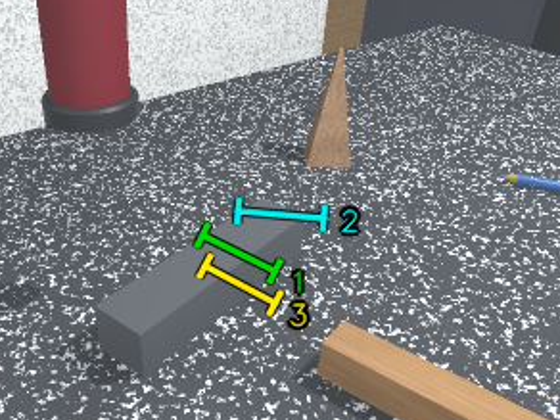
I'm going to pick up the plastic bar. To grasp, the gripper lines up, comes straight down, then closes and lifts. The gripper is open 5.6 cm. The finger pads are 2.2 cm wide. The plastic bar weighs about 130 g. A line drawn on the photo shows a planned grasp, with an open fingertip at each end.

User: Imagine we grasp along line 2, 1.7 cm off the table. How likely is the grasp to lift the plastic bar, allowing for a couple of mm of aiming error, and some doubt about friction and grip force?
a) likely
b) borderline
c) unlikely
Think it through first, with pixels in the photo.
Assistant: Open fingertips: (238, 211) and (323, 218)
Way in: clear.
The fingers overlap it by 1.2 cm from their tips.
They only catch its edge, so the first finger pushes it aside.
Answer: c
